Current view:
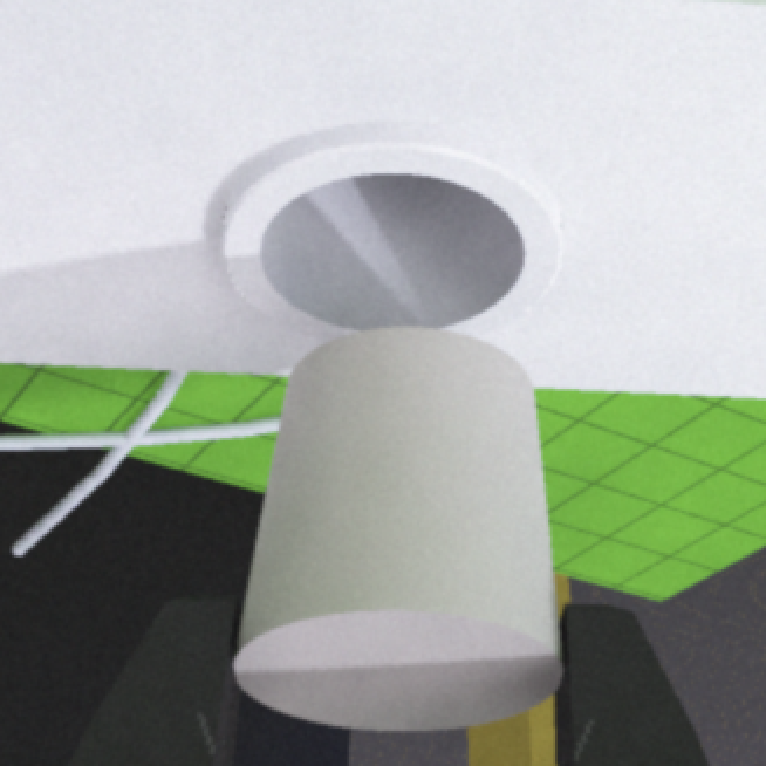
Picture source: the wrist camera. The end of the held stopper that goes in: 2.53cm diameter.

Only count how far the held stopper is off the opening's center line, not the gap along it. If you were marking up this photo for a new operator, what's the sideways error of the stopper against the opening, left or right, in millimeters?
Right, 1.9 mm
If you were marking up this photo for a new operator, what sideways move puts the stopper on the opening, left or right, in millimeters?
Left, 1.9 mm
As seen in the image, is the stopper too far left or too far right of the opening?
Too far right
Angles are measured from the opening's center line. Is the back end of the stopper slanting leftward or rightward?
It slants leftward.
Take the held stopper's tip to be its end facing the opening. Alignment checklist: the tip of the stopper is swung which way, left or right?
right
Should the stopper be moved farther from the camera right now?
No
